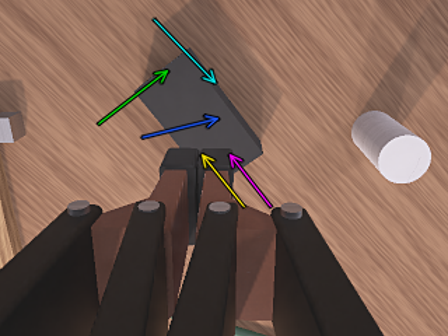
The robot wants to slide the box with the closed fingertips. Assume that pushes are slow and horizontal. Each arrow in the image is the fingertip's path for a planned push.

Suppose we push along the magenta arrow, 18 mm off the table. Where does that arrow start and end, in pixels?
From (270, 206) to (230, 155)

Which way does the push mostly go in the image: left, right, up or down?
up

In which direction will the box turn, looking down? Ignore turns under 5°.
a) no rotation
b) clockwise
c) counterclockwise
a
